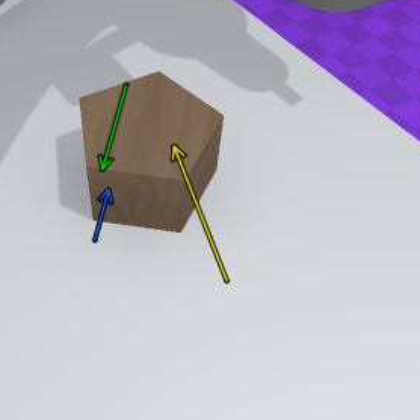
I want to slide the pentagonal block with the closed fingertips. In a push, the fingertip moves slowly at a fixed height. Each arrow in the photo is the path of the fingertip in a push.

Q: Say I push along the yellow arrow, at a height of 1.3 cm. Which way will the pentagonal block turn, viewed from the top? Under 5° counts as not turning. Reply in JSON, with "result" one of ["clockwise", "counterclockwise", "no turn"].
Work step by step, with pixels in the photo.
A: The push goes from (226, 281) to (174, 146).
In the photo, it goes mostly up.
The center of mass is at (146, 152). Projected to the push's height, it's at (146, 164).
The push's line passes right of the center of mass.
Pushing up, right of the center of mass, turns it counterclockwise.
Answer: {"result": "counterclockwise"}
